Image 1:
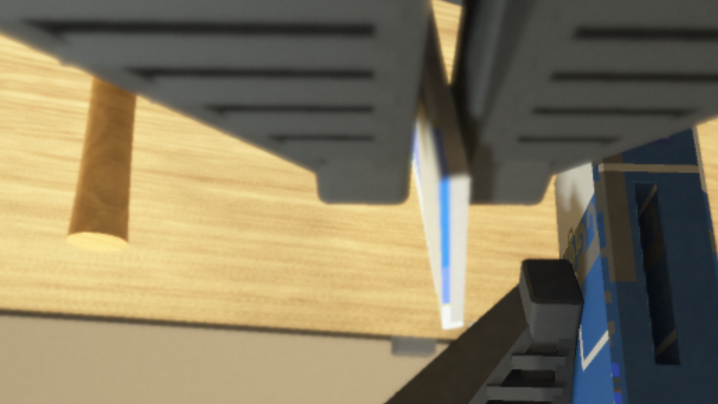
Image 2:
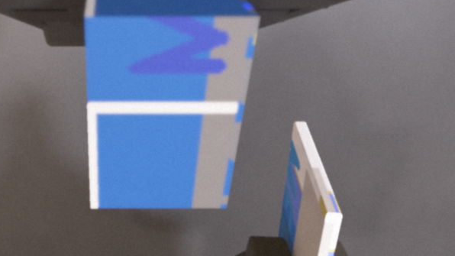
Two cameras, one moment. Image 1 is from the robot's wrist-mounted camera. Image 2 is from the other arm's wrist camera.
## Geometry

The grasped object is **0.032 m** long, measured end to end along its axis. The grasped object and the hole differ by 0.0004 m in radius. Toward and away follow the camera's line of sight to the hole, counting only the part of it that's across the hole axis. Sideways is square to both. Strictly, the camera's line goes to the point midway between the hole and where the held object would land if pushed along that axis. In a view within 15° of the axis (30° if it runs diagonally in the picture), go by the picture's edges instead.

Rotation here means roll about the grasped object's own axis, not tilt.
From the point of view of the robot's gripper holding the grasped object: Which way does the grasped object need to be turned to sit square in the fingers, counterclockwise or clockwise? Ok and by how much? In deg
8° clockwise
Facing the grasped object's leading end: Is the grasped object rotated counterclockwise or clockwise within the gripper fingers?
clockwise
